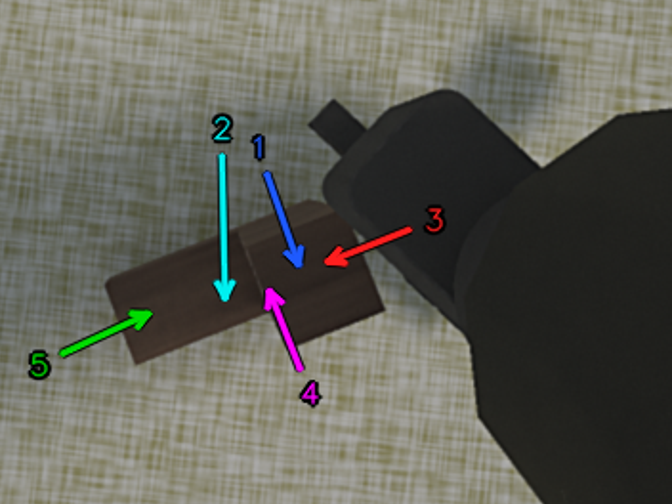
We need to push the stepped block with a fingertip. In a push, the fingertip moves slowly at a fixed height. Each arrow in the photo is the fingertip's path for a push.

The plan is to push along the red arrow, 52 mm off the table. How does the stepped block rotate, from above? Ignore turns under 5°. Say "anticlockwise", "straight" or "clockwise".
straight

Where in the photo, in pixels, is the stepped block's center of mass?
(262, 273)

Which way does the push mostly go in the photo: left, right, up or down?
left
